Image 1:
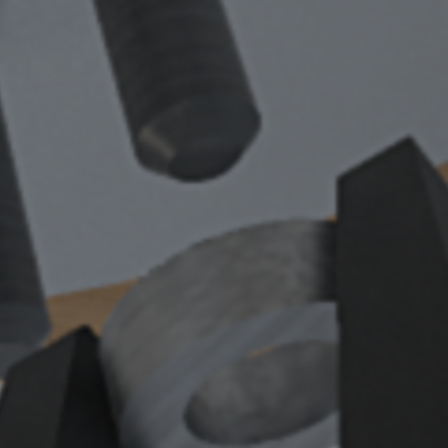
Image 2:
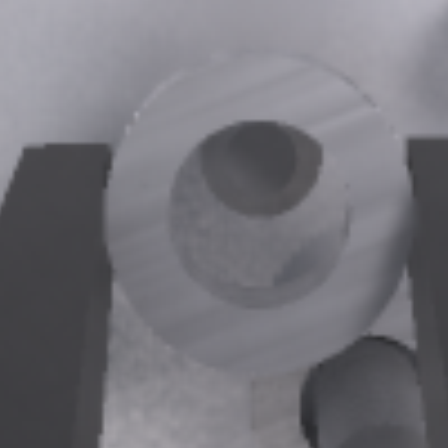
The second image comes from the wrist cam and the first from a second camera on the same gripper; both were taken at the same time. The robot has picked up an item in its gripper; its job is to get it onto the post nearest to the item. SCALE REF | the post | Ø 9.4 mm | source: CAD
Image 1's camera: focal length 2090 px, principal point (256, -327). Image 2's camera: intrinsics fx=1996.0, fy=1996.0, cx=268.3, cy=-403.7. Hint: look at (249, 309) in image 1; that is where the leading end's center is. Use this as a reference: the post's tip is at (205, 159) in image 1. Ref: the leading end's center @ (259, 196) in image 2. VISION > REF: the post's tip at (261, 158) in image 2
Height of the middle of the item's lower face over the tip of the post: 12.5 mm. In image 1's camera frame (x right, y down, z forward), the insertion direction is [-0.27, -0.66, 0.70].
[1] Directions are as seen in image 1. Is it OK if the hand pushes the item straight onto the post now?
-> Yes. It's lined up and straight, so guide it straight on.
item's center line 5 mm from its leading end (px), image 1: (269, 376)
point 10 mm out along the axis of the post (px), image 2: (261, 180)
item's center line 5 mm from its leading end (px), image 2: (259, 210)
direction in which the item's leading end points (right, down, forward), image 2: [0.00, 0.12, 0.99]
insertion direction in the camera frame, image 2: [-0.01, 0.12, 0.99]
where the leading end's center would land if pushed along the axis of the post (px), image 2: (258, 168)
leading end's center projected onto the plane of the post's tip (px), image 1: (202, 155)

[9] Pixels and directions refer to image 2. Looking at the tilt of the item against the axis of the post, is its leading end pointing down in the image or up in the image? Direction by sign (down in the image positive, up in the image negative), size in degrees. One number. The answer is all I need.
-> 0

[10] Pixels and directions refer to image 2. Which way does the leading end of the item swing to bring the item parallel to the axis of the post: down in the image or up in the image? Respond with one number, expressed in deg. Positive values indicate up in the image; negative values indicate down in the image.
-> 0
